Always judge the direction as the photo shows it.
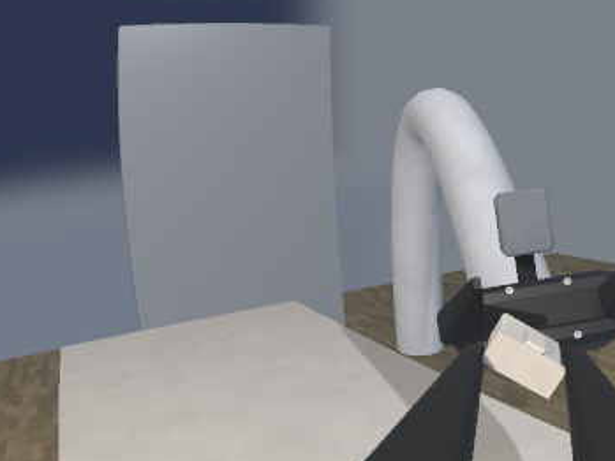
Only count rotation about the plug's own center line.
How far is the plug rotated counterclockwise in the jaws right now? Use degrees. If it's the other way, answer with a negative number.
-29
